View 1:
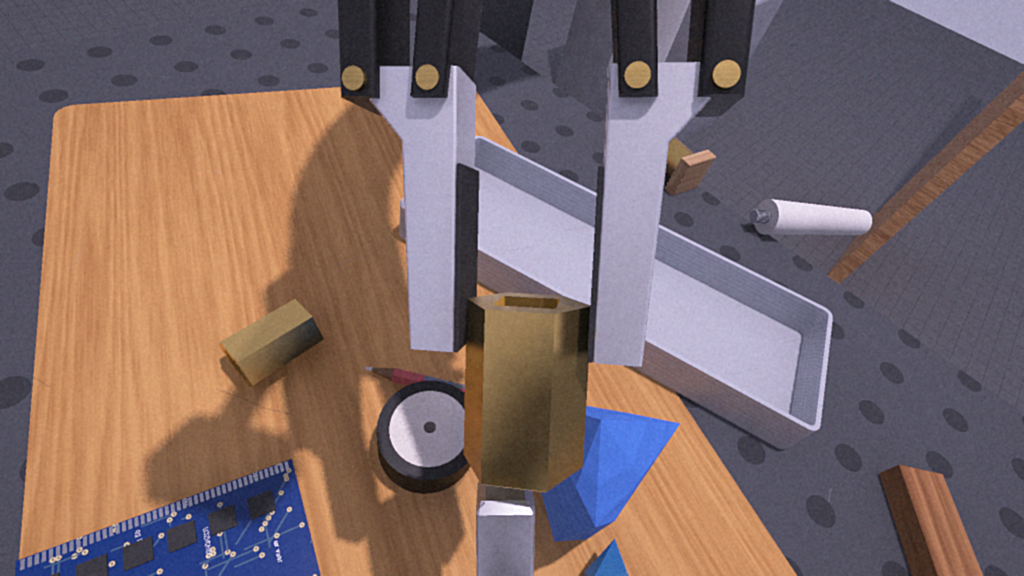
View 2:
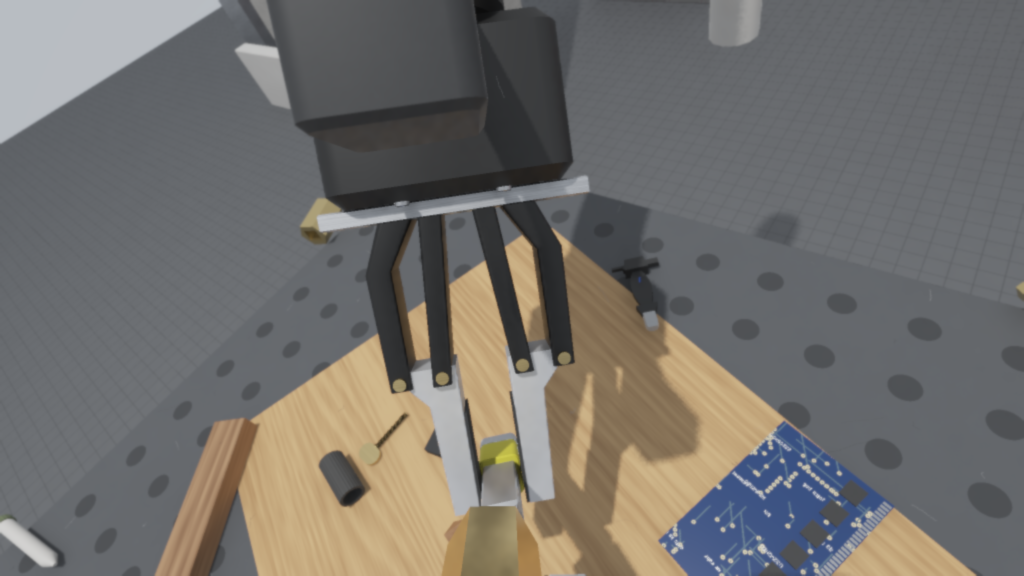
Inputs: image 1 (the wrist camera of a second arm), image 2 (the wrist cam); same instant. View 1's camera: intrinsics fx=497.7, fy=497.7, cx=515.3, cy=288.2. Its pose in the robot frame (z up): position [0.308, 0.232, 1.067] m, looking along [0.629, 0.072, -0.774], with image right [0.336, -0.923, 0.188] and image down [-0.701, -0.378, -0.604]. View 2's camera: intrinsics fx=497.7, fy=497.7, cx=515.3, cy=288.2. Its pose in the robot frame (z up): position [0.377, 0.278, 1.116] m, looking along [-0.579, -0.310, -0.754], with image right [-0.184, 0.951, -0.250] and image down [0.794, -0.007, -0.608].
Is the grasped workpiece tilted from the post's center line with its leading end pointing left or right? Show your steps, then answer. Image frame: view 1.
Leading end at [522, 461]
30 mm back along its center line: [526, 332]
If it were straight, that would be at [523, 334]
The difference has a component of 3.8 px right
At about 4.61 px/mm, that's 3.8 / 4.61 = 0.8 mm
Its tail end leans asin(0.8 / 30) = 2° that way, so its leading end points left
So: Left
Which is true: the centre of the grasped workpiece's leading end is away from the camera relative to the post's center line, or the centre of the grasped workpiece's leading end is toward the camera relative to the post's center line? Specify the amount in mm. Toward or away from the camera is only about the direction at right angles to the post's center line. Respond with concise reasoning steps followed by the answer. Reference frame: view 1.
View 1: leading end at [522, 461], post at [505, 488]
View 2: leading end at [492, 543], post at [503, 525]
Let g be the gap along the axis, d the offset away from view 1's camera, and s the offset to the right in view 1
s ≈ 3.8 mm
In view 1 it looks 5.7 mm out along the axis: 0.84 g + 0.55 d - 0.01 s = 5.7
In view 2 it looks 4.8 mm out along the axis: 0.42 g + 0.9 d + 0.11 s = 4.8
Solving: g = 5.2 mm, d = 2.4 mm
So: Away, 2.4 mm
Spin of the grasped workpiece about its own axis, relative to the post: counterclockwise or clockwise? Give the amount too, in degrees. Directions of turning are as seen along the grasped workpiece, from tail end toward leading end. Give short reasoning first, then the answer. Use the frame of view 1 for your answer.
Across its leading end, its midline runs from [467, 455] to [579, 467]
Matched to the post, that would run from [465, 460] to [578, 462]
So it's rolled about 11° clockwise
So: Clockwise, 11°
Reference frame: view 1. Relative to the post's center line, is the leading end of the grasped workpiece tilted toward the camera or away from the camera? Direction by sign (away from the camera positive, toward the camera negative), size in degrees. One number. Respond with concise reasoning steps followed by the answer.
If it were straight, the grasped workpiece would be seen about 59° from end-on
It's seen about 63° from end-on
Its tail end leans 63 - 59 = 4° away from the camera, so its leading end points toward the camera
So: -4
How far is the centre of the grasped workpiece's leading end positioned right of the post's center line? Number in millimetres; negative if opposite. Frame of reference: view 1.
3.8
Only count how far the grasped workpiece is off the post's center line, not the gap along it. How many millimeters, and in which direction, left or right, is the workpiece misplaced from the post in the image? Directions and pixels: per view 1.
3.8 mm, right
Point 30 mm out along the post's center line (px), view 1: [505, 361]
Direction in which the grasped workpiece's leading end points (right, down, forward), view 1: [-0.03, 0.99, 0.14]
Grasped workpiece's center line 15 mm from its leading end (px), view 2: [491, 574]
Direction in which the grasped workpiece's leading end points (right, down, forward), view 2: [-0.03, -0.05, 1.00]
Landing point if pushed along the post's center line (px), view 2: [492, 535]
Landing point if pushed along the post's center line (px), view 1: [521, 482]
